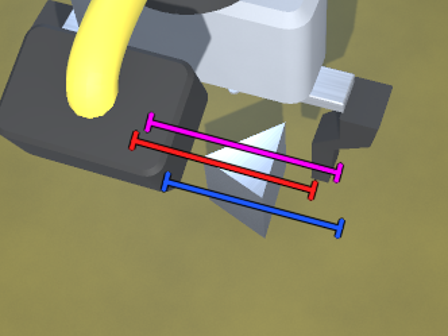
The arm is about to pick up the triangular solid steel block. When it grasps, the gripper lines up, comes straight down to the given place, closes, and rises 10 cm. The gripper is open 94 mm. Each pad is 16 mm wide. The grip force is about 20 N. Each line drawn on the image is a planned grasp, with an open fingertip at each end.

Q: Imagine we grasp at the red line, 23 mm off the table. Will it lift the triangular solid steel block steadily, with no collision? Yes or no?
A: Yes
